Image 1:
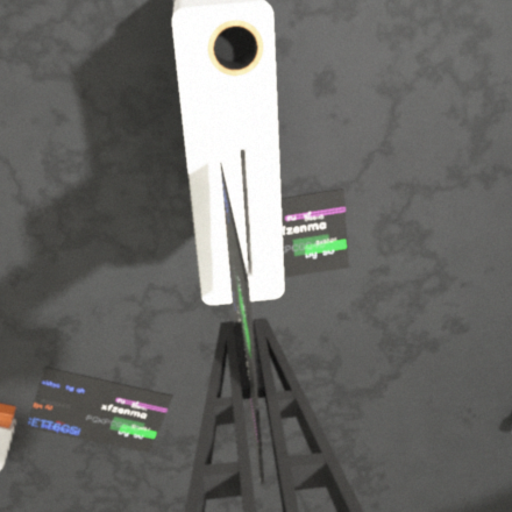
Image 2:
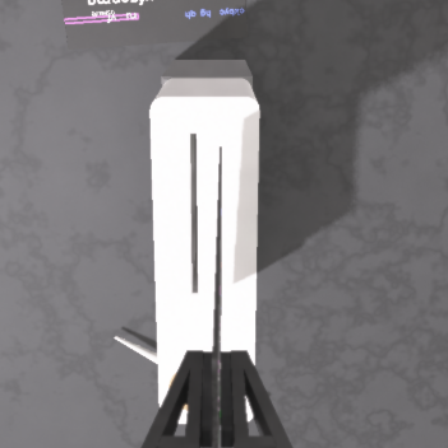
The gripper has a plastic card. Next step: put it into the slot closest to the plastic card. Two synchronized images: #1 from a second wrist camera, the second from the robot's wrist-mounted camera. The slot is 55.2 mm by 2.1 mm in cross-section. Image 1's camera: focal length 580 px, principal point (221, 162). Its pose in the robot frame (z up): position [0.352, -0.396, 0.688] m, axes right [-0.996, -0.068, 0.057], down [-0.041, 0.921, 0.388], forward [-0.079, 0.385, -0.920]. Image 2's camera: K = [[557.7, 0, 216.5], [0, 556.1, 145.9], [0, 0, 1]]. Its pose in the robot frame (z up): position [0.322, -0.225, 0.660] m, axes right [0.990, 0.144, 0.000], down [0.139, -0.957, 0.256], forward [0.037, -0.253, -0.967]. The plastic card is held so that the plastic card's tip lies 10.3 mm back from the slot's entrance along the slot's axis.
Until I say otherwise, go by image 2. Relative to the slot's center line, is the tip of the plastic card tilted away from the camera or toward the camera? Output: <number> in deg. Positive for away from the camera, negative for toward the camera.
-6
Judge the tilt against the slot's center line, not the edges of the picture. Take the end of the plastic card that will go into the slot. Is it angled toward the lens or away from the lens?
Toward the lens
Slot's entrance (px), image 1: (246, 216)
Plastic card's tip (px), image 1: (226, 232)
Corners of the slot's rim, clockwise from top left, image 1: (239, 150), (245, 150), (253, 276), (248, 277)
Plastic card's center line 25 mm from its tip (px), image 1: (232, 263)
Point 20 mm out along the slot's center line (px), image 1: (252, 243)
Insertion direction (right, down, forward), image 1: [-0.06, -0.39, 0.92]
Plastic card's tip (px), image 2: (220, 229)
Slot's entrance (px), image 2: (194, 216)
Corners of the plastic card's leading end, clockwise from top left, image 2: (219, 150), (222, 150), (221, 300), (219, 300)
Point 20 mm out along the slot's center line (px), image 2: (191, 243)
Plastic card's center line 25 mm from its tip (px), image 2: (219, 276)
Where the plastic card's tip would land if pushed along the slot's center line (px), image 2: (220, 216)
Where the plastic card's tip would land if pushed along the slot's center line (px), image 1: (224, 218)
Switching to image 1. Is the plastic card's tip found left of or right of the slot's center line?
Left
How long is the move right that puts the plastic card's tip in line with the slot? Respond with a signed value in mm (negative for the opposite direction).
8.3
